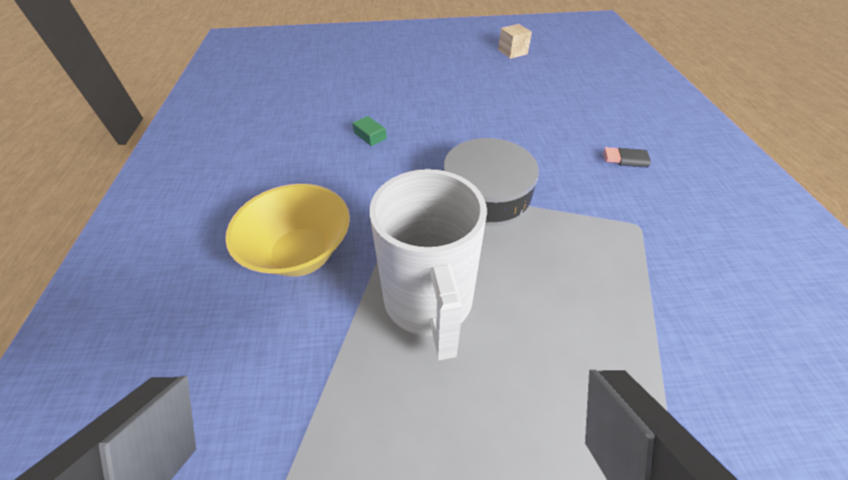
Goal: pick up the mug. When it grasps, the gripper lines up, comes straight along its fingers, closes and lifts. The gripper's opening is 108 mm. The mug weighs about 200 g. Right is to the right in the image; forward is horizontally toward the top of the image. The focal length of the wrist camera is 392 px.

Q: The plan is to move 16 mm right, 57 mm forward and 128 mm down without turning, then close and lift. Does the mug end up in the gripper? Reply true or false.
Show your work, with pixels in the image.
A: Open fingertips: (349, 381) and (524, 379)
Their height above the table: 22 mm
Way in: clear.
Between the pads: nothing. They close 10 mm short of it.
Answer: false
